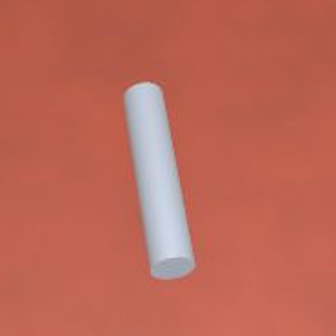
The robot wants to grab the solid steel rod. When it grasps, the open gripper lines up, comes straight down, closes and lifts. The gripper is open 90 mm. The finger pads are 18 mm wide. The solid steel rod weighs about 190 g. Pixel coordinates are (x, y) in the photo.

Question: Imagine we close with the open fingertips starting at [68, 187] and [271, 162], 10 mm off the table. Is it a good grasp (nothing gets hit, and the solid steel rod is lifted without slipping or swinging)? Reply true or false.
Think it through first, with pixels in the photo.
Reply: Way in: clear.
The fingers overlap it by 9 mm from their tips.
Width at the pads: 18 mm
Once gripped, the pads press on it about 5° from head-on.
Weight: about 190 g
Center of mass: [156, 177], 0 mm horizontally from the middle of where it's gripped
The pads can hold that.
Answer: true
